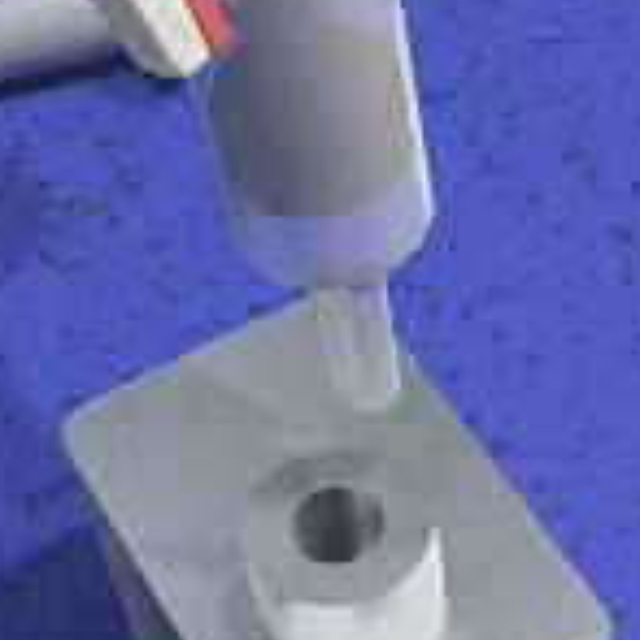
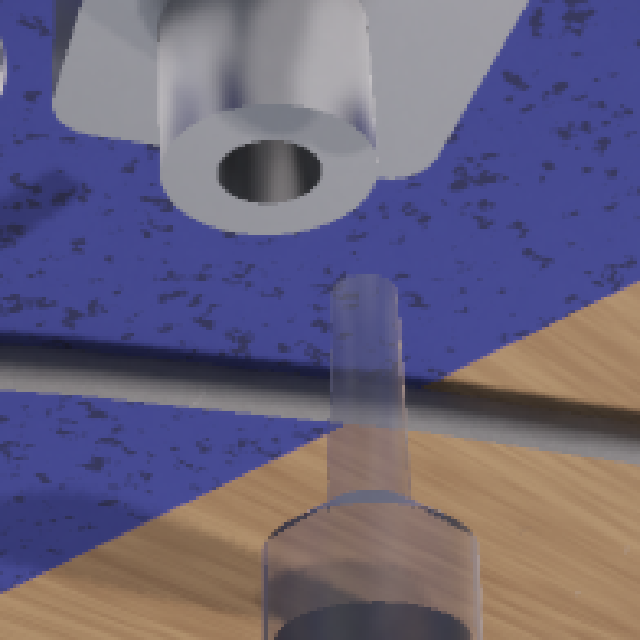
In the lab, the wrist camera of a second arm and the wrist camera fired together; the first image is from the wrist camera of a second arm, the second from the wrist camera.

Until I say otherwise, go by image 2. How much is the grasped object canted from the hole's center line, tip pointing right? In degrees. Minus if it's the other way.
+2
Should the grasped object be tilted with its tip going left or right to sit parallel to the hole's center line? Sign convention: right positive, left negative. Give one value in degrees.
-2
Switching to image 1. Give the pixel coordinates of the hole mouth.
(336, 525)
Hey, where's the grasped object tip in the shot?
(370, 389)
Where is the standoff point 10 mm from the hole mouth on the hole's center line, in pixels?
(321, 445)
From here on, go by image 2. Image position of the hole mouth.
(269, 172)
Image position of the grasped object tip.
(364, 292)
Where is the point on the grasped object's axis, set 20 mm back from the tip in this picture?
(371, 564)
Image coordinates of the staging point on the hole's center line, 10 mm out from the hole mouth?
(275, 295)
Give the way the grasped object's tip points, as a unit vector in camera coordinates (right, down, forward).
[-0.02, -0.89, 0.46]
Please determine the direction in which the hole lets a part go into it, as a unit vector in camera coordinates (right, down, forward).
[-0.06, -0.89, 0.45]
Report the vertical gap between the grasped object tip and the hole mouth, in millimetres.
10.4 mm
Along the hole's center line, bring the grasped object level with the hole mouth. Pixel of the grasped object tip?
(355, 163)
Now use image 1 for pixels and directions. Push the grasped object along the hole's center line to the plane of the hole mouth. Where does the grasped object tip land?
(383, 473)
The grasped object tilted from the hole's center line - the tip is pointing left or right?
Right
